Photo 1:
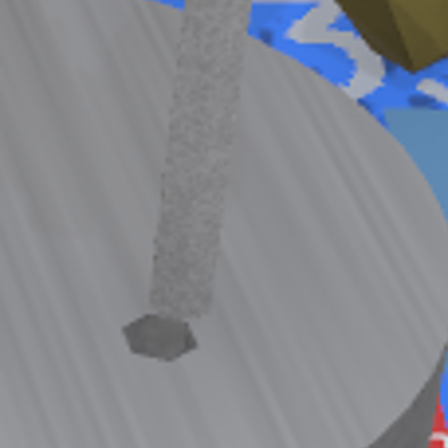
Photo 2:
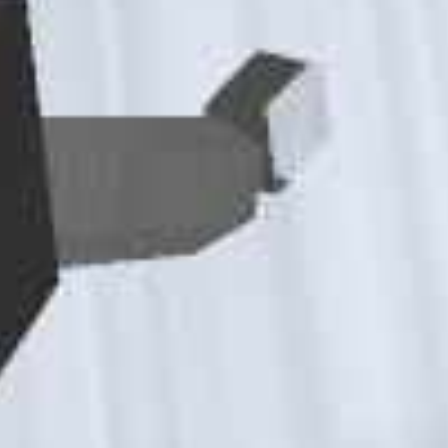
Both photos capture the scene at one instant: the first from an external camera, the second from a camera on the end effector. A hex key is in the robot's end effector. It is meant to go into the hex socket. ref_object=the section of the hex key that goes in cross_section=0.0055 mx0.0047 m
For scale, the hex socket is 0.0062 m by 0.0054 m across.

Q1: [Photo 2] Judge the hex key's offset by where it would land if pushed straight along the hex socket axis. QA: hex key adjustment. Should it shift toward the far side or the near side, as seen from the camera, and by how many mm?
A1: Near side, 1.3 mm
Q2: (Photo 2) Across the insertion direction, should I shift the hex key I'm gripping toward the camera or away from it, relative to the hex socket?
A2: I should shift it toward the camera.
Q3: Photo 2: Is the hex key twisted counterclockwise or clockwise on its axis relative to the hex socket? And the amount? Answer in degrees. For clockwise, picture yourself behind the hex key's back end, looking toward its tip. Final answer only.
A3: 18° clockwise
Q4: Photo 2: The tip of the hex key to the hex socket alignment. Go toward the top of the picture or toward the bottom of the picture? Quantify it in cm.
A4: 0.24 cm up
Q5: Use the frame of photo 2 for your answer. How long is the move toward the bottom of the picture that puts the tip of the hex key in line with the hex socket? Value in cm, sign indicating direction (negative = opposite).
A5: -0.24
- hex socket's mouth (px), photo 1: (159, 337)
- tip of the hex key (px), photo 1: (179, 302)
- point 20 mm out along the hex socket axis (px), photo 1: (182, 134)
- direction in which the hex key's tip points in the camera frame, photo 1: [0.04, 0.81, 0.58]
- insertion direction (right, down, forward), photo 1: [0.05, 0.81, 0.58]
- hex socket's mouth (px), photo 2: (267, 121)
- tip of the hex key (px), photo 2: (209, 184)
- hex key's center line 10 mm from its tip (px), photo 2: (96, 190)
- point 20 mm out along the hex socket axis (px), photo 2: (40, 123)
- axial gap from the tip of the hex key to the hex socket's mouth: 0.18 cm
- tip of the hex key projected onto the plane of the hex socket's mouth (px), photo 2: (228, 183)
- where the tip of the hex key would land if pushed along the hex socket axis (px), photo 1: (177, 319)
